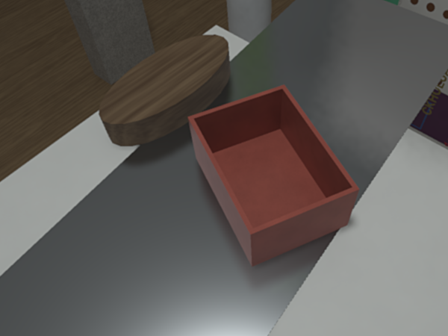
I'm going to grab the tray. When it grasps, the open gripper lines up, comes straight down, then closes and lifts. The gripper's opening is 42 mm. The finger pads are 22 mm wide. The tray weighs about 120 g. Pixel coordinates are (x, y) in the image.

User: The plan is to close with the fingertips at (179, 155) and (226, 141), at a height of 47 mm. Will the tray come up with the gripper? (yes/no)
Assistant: yes
